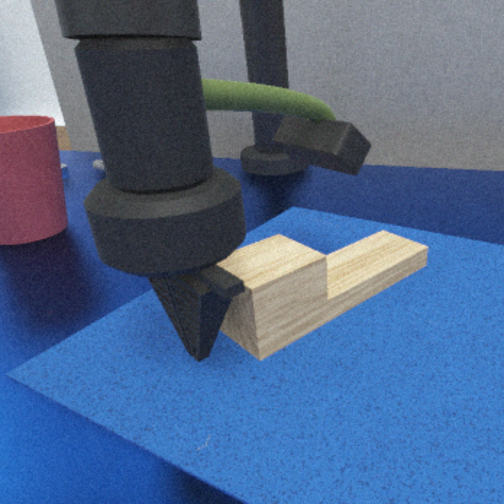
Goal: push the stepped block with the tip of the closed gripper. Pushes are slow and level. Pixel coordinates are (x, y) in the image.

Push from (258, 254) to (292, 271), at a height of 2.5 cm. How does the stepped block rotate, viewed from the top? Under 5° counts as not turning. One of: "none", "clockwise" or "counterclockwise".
counterclockwise
